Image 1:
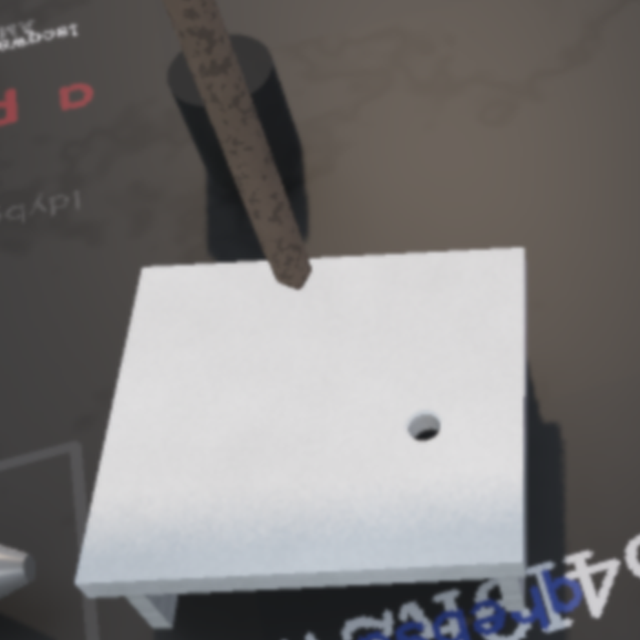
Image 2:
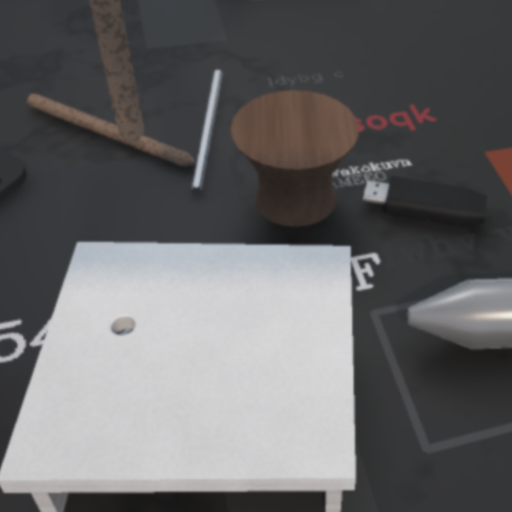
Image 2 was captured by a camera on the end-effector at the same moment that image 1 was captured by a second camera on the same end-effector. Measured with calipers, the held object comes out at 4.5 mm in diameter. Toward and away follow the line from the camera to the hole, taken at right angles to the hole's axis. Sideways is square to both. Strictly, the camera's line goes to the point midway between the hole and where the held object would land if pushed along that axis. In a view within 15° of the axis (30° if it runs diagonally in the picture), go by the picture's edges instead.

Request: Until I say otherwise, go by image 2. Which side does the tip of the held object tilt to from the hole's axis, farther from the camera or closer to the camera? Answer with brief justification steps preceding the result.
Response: If it were straight, the held object would be seen about 52° from end-on
It's seen about 50° from end-on
Its upper end leans 52 - 50 = 2° closer to the camera, so its tip points farther from the camera
Final answer: Farther

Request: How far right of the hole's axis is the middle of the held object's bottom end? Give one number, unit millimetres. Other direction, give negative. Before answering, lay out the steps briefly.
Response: Tip at (133, 142), hole at (122, 324)
Gap along the axis ≈ 43.2 mm
Pushed straight in, it lands at (163, 296)
Its miss has a component of 45.9 px right
Scale that way ≈ 4.87 px/mm
Offset = 45.9 / 4.87 = 9.4 mm
Final answer: 9.4

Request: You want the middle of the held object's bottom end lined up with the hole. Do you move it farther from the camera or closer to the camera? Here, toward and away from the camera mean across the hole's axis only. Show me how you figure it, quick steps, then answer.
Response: Image 2: tip at (133, 142), hole at (122, 324)
Image 1: tip at (298, 287), hole at (423, 426)
Let g be the gap along the axis, d the offset away from image 2's camera, and s the offset to the right in image 2
s ≈ 9.4 mm
In image 2 it looks 30.9 mm out along the axis: 0.64 g + 0.77 d - 0.03 s = 30.9
In image 1 it looks 20.0 mm out along the axis: 0.56 g - 0.82 d - 0.04 s = 20.0
Solving: g = 43.2 mm, d = 4.6 mm
Final answer: Closer

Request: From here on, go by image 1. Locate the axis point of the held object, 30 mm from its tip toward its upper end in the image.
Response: (220, 82)

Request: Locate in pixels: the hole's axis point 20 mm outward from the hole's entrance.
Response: (399, 347)

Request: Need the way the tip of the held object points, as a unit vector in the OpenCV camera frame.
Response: [0.04, 0.56, 0.83]

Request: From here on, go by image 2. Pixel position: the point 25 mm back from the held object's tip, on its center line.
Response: (109, 22)

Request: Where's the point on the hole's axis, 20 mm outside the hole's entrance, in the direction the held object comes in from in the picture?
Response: (106, 260)

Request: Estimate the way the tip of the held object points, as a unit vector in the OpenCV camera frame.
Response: [-0.07, 0.70, 0.71]

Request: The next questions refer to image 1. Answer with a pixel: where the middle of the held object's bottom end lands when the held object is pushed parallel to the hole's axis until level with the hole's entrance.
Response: (372, 472)
